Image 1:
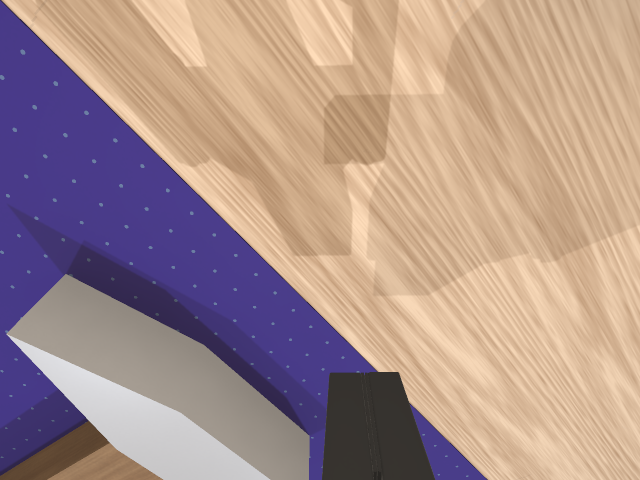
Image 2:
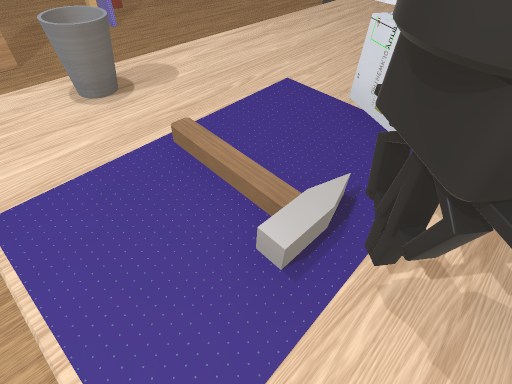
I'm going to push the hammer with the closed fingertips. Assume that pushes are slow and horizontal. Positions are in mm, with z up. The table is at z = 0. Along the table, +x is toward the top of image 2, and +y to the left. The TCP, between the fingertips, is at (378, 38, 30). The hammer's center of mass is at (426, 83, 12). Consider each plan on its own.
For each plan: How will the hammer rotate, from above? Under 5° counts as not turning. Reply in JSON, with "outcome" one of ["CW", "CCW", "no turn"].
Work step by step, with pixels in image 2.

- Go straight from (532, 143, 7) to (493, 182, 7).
Center of mass: (296, 213)
Path: (227, 137) to (183, 159)
Looking along the push, its line passes 117 mm right of the center of mass.
Pushing on the right turns it counterclockwise.
Answer: {"outcome": "CCW"}

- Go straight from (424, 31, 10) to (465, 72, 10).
Center of mass: (296, 213)
Path: (363, 219) to (304, 181)
Looking along the push, its line passes 35 mm right of the center of mass.
Pushing on the right turns it counterclockwise.
Answer: {"outcome": "CCW"}

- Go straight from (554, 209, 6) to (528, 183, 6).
Center of mass: (296, 213)
Path: (167, 123) to (187, 138)
Looking along the push, its line passes 1 mm left of the center of mass.
That leaves almost no lever to turn it.
Answer: {"outcome": "no turn"}
